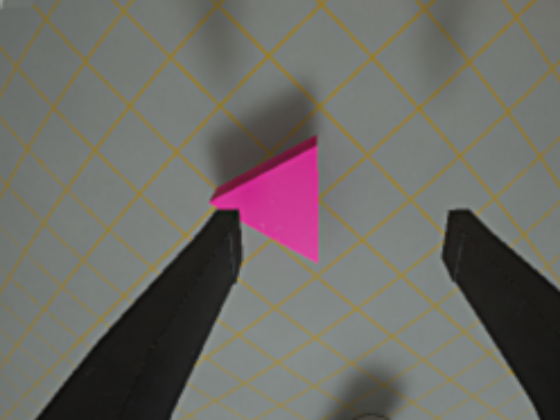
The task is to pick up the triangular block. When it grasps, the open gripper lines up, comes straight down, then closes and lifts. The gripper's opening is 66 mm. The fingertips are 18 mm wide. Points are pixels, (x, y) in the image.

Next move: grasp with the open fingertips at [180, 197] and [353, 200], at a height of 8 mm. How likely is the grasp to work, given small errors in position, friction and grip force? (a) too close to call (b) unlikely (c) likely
c
